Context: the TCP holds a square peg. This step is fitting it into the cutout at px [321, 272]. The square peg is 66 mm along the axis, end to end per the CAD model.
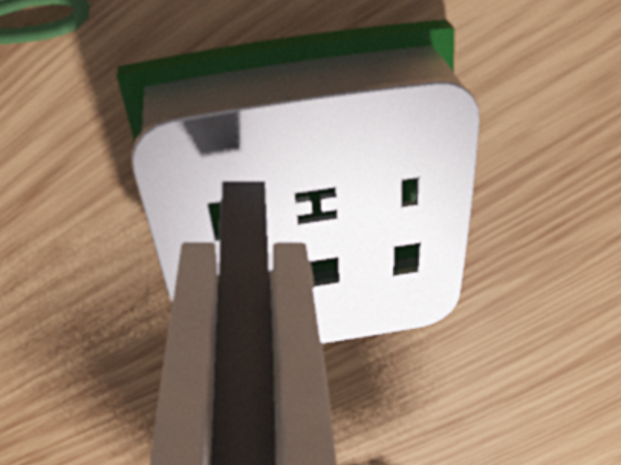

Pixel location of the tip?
(243, 197)
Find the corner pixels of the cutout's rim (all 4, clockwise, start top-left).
(300, 261), (340, 255), (341, 283), (302, 289)
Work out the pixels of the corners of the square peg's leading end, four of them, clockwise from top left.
(221, 179), (266, 179), (265, 213), (222, 214)
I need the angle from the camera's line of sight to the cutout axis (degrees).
44.7°
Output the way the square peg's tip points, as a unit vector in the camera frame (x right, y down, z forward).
[0.05, -0.72, 0.70]
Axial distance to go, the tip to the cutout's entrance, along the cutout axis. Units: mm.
7 mm
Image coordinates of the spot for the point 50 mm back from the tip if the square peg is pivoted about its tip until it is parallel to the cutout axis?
(277, 422)
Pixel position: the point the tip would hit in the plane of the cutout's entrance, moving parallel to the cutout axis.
(240, 175)
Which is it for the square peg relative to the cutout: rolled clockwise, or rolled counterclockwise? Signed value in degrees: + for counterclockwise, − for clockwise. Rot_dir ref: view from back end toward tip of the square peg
-7.0
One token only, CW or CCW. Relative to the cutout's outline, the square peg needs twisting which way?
CCW
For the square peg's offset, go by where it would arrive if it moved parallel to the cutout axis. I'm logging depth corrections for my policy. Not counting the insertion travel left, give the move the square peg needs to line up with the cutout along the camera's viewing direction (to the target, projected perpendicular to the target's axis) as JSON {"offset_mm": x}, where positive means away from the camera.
{"offset_mm": 30}
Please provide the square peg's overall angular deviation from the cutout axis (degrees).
5.4°
